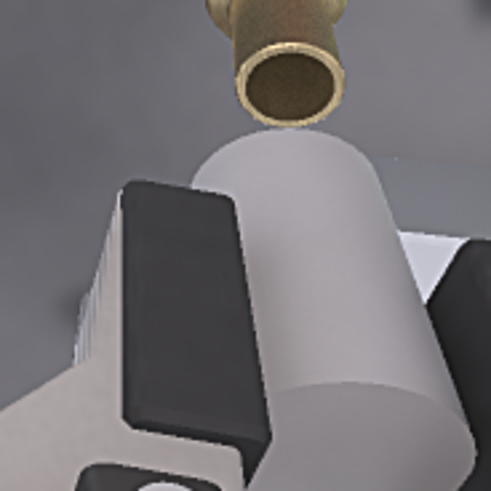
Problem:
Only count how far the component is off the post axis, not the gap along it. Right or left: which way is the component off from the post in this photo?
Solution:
It's off to the left.

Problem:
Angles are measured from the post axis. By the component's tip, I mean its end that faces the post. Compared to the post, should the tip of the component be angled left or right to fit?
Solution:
Right.

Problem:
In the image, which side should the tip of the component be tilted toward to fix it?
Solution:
Right

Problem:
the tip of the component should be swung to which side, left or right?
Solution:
right
